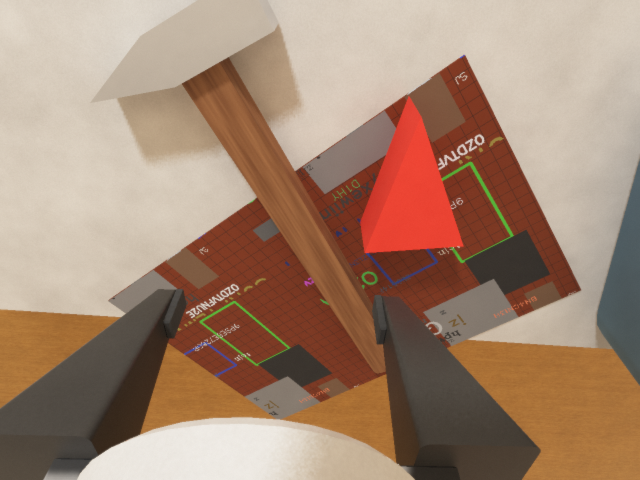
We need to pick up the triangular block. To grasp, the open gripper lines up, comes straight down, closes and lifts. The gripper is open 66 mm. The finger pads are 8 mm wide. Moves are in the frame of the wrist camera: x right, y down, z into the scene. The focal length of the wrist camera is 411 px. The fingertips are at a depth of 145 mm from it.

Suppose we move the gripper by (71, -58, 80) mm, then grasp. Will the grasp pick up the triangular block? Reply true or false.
true

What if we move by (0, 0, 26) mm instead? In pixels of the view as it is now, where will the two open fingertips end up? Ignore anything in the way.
(205, 288) and (365, 293)

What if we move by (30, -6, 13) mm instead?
(274, 277) and (446, 282)
